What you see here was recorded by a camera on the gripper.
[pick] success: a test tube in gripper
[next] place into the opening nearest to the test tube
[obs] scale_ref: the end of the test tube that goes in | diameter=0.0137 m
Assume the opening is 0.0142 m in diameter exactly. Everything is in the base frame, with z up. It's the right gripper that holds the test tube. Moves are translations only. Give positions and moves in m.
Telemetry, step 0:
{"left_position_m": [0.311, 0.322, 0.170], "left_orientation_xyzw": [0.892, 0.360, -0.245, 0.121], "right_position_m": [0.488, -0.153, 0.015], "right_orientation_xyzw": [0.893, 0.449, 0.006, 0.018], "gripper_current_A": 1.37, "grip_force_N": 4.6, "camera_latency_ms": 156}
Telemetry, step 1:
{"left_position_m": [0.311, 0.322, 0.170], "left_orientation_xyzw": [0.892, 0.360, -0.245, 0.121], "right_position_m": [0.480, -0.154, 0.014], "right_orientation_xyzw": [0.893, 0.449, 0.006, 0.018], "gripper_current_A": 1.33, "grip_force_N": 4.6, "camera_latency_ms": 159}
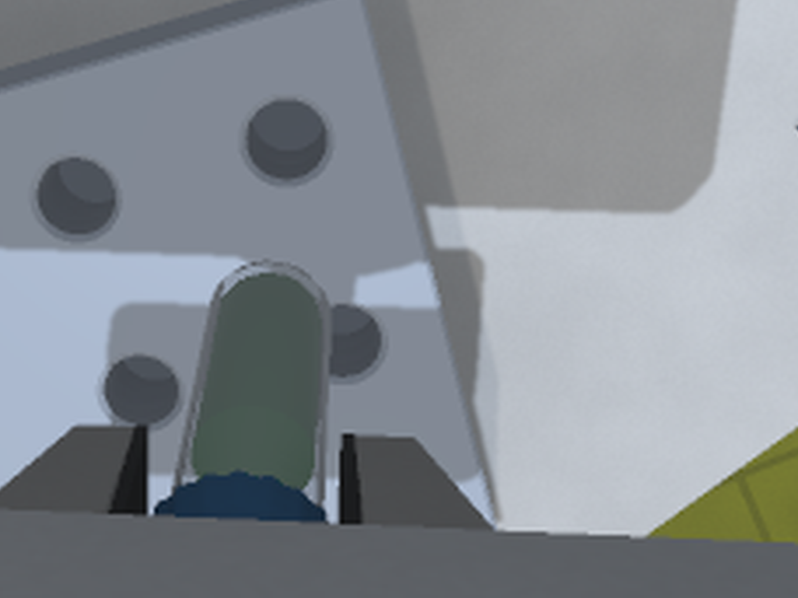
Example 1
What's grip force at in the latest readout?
4.6 N

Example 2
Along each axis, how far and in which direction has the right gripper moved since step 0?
[-0.008, -0.001, -0.001]

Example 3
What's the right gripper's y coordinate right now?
-0.154

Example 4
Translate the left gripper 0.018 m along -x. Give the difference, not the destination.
[-0.018, 0.000, 0.000]
